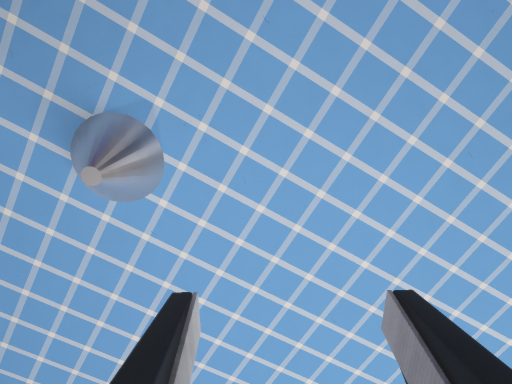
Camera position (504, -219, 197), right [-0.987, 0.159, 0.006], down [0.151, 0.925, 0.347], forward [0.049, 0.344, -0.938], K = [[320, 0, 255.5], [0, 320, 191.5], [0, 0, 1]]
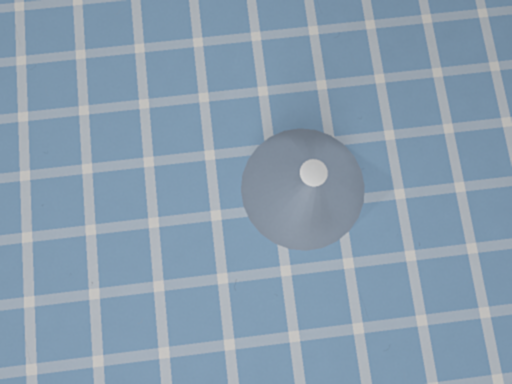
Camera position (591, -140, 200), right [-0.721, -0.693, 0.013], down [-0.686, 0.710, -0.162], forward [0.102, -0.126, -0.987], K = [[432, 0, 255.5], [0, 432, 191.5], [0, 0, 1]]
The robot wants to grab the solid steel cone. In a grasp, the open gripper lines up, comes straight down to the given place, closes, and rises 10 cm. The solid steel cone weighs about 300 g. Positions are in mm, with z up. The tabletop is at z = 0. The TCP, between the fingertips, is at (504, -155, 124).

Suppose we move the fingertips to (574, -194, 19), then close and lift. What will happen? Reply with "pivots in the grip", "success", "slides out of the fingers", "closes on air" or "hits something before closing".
hits something before closing

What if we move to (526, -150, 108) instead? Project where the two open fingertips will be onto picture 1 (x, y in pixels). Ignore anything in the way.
(145, 300) and (300, 298)

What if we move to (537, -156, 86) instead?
(131, 253) and (263, 251)

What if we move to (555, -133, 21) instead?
(151, 235) and (236, 234)
